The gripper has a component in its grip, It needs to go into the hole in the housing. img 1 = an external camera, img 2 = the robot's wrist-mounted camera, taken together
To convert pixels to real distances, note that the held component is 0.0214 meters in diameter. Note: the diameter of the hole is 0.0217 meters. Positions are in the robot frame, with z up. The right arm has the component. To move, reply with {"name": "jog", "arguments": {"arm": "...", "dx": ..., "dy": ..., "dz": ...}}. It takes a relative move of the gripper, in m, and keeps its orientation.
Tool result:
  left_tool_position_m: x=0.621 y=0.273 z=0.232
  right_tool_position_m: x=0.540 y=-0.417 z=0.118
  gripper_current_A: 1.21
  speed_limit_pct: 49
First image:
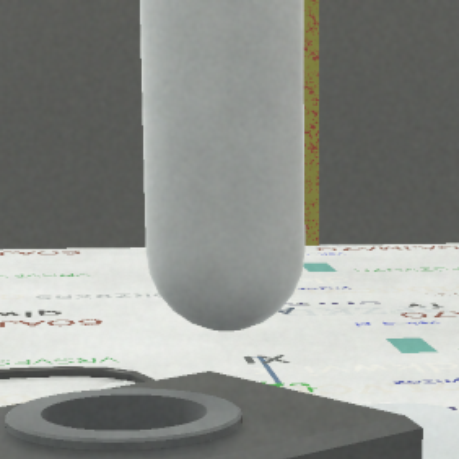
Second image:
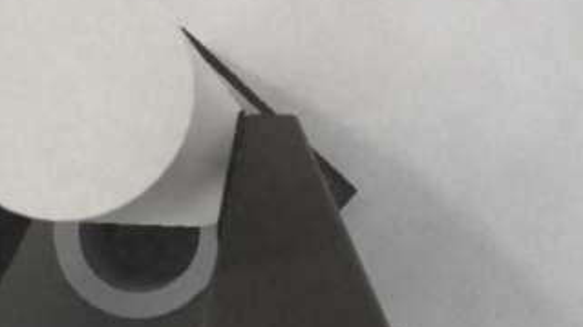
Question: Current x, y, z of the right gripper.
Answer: x=0.540 y=-0.417 z=0.118
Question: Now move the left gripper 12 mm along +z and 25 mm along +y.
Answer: {"name": "jog", "arguments": {"arm": "left", "dx": 0.000, "dy": 0.025, "dz": 0.012}}
